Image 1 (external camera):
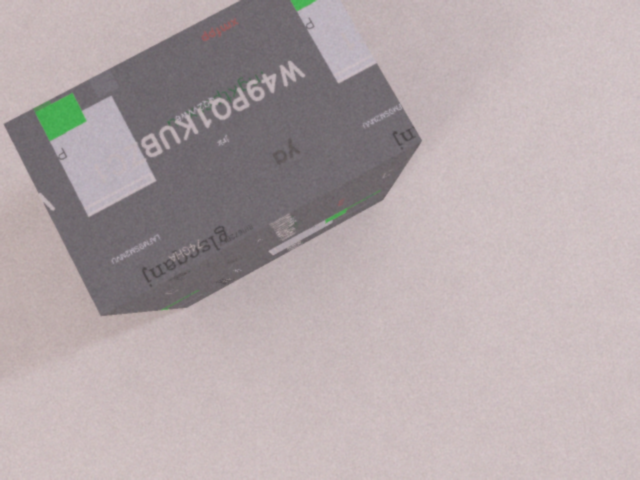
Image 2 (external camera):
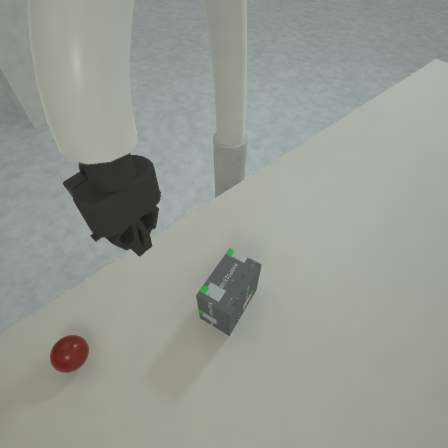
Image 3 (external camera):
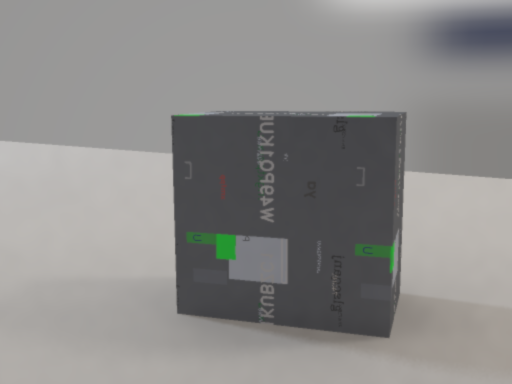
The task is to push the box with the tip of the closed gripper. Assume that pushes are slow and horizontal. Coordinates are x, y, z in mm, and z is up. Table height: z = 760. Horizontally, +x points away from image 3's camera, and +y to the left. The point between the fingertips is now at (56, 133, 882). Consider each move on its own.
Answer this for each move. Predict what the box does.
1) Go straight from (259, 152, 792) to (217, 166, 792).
It slides, and turns counterclockwise by about 25° (seen from above).
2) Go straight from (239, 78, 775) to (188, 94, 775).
It slides, and turns clockwise by about 20° (seen from above).
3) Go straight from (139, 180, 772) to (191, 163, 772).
It slides, and turns clockwise by about 15° (seen from above).
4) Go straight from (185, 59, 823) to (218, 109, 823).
It slides, and turns counterclockwise by about 30° (seen from above).
